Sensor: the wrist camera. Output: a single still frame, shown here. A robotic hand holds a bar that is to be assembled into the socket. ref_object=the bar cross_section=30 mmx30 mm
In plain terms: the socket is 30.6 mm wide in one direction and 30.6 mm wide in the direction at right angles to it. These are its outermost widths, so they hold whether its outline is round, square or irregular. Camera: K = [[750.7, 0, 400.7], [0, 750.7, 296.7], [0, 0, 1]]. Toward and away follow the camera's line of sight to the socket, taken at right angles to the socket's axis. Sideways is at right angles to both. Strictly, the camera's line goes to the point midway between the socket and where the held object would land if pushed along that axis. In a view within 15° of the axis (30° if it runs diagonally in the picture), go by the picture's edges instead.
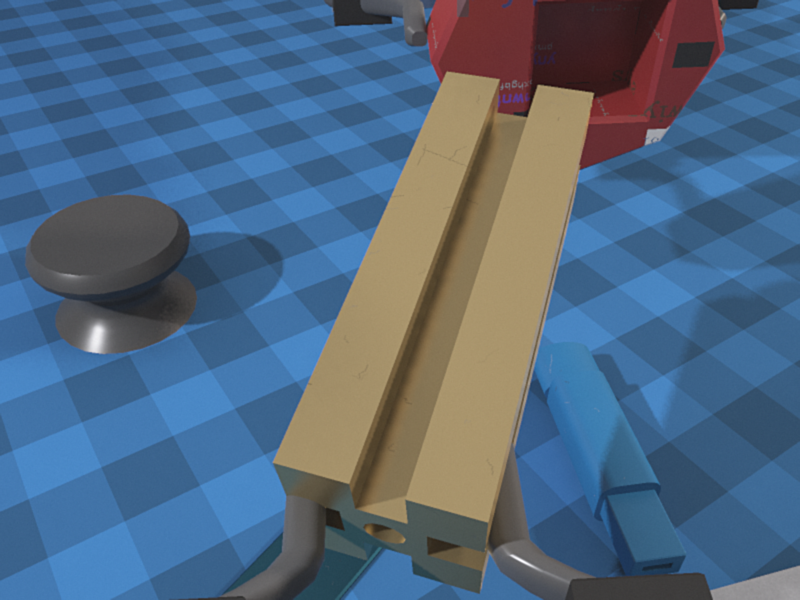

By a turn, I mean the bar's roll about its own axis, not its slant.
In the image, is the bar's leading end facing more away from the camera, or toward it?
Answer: away
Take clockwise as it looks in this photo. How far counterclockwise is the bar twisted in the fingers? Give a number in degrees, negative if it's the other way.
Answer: +1.5
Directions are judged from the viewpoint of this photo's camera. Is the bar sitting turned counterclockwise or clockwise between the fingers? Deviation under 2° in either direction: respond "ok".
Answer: ok
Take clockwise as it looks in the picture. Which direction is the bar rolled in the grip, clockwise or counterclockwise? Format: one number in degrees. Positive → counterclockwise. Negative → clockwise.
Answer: +1.5
